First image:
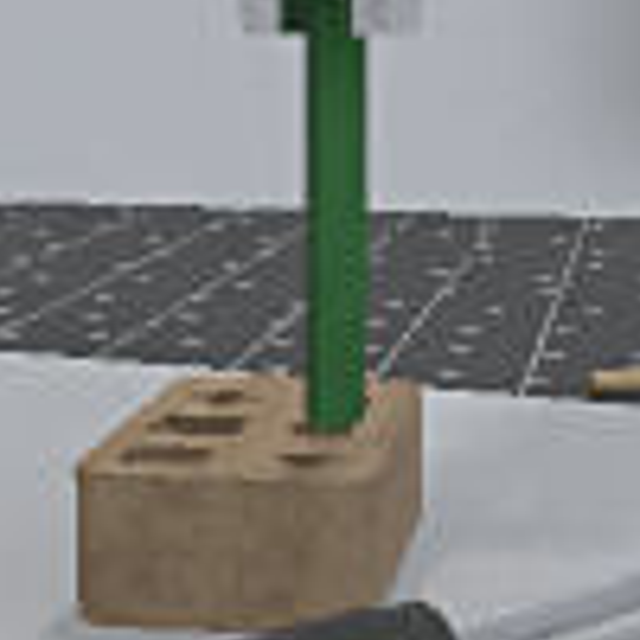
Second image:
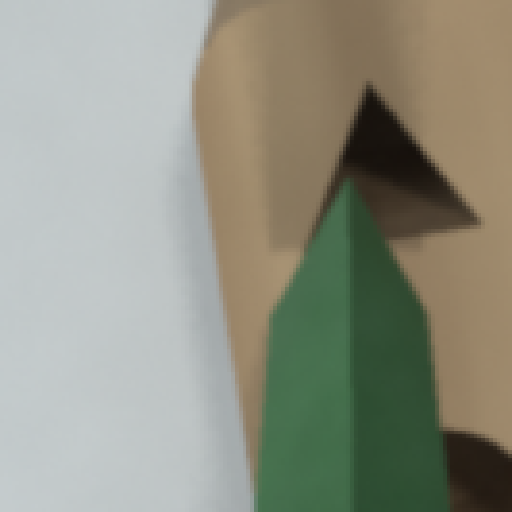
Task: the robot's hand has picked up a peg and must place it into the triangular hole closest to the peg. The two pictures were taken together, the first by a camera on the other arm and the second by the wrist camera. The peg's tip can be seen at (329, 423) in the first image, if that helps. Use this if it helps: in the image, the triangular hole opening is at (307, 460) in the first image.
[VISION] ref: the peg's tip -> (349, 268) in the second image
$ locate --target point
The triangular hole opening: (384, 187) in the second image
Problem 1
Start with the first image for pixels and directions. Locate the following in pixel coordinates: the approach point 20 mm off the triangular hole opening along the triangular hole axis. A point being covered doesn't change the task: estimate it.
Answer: (307, 339)
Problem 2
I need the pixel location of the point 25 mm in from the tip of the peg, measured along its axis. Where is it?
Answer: (329, 272)
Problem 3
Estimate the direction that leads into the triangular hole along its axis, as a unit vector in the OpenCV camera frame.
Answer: [-0.01, 0.97, 0.24]
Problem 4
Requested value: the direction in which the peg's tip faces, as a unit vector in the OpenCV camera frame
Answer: [-0.01, 0.97, 0.23]
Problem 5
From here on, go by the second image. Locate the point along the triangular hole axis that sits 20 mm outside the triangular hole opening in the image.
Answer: (390, 281)
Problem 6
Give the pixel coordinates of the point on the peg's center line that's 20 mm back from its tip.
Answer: (350, 378)
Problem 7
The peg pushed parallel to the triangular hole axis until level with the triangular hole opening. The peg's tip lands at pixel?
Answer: (348, 242)
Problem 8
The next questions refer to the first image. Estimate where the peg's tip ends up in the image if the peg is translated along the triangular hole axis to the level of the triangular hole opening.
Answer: (329, 456)
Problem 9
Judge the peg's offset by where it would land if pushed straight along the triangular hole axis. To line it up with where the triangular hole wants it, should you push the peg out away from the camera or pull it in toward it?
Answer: Pull in
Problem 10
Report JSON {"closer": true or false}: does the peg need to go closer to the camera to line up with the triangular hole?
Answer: {"closer": true}
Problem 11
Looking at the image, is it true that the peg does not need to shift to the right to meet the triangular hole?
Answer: Yes
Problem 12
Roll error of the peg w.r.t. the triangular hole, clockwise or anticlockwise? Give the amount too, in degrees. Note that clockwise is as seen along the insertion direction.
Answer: 9 degrees clockwise
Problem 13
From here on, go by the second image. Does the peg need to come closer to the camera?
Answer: Yes.
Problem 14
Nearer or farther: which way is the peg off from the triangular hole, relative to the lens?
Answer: Farther
